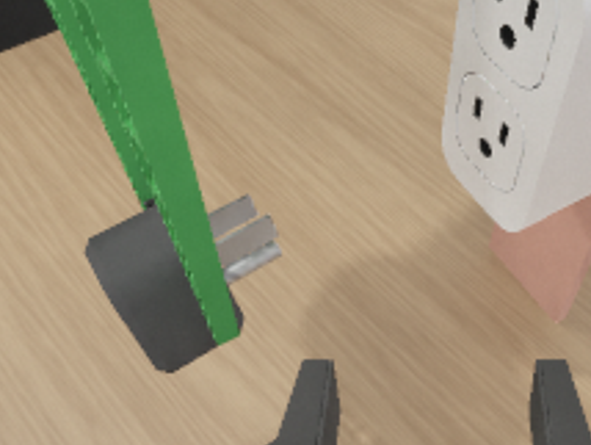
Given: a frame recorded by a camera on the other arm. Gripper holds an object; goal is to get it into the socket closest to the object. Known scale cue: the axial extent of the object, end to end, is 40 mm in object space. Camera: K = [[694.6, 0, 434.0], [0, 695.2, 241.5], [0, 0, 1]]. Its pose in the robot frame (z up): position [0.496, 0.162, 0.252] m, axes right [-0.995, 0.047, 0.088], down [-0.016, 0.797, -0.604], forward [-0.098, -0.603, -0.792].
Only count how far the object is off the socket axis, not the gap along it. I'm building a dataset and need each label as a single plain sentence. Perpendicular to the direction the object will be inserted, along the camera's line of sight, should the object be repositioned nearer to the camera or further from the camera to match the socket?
It should be repositioned further from the camera.
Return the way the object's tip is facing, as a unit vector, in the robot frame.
[-0.82, -0.57, 0.08]
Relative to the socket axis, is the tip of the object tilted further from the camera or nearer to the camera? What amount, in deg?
Nearer, 2°
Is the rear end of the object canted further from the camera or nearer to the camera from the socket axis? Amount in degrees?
Further, 2°
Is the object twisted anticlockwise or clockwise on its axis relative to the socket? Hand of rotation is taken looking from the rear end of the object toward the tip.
Anticlockwise
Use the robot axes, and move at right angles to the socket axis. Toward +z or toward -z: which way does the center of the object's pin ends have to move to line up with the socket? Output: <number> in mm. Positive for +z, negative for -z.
-1.6
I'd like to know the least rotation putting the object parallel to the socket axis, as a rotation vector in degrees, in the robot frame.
[2, -4, -3]
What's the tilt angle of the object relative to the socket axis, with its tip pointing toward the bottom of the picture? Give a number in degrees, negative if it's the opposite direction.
-5
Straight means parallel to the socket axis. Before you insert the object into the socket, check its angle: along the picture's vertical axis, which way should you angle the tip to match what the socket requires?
Down
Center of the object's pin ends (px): (270, 230)
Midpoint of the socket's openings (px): (487, 133)
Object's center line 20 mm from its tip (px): (198, 269)
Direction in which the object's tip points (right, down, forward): [0.80, -0.49, 0.36]
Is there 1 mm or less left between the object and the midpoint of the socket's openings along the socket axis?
No
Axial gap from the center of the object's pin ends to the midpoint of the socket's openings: 71.5 mm
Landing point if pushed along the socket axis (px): (493, 134)
